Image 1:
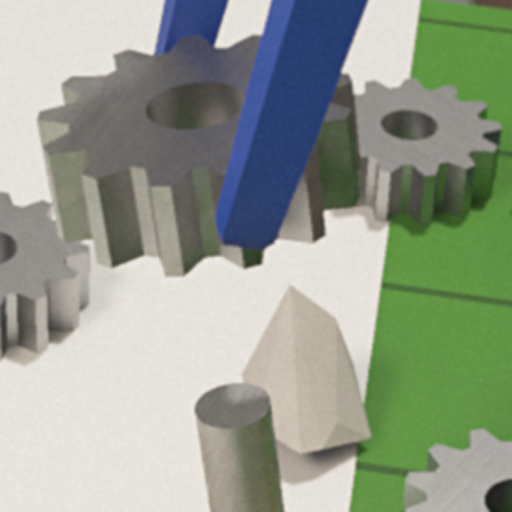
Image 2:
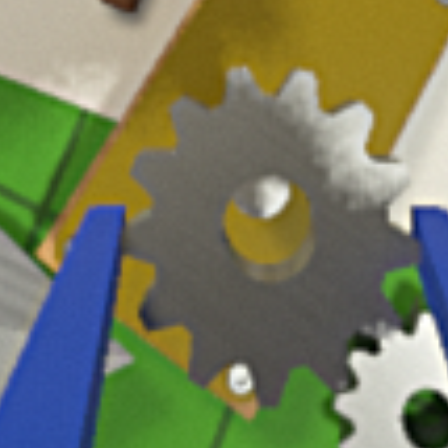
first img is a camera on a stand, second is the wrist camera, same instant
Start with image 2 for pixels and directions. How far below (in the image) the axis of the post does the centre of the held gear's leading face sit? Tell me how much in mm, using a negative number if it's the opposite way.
1
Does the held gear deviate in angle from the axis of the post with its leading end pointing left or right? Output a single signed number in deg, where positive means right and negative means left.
0.0
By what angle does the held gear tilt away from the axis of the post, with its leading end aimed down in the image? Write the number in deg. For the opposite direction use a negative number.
0.0
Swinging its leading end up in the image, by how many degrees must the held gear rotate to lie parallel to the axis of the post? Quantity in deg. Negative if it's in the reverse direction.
0.0
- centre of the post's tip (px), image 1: (232, 405)
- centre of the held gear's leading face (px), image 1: (207, 192)
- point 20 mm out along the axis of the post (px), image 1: (215, 288)
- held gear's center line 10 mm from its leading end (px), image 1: (198, 126)
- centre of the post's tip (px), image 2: (259, 183)
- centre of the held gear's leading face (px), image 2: (266, 214)
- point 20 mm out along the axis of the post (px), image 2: (263, 197)
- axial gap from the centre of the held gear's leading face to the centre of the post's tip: 35 mm
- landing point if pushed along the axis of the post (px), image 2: (258, 188)
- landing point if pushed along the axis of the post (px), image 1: (237, 404)
